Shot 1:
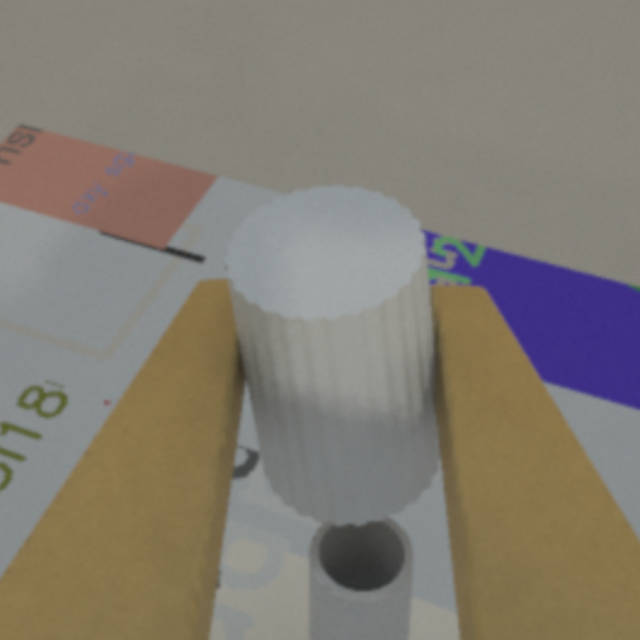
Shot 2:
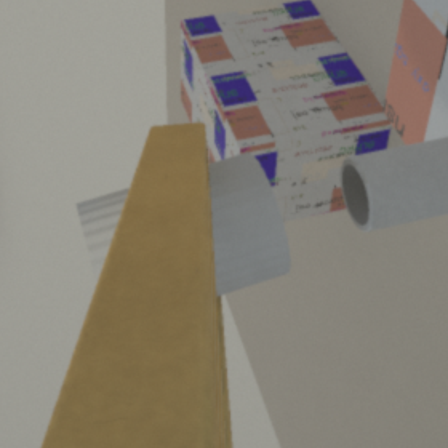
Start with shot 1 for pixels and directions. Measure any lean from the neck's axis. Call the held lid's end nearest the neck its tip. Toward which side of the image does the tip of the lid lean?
Right
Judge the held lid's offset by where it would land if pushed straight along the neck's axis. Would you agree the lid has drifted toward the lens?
No
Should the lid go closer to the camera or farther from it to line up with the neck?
Closer
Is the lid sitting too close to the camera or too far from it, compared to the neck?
Too far
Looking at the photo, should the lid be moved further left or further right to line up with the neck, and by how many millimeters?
Further right, 1 mm
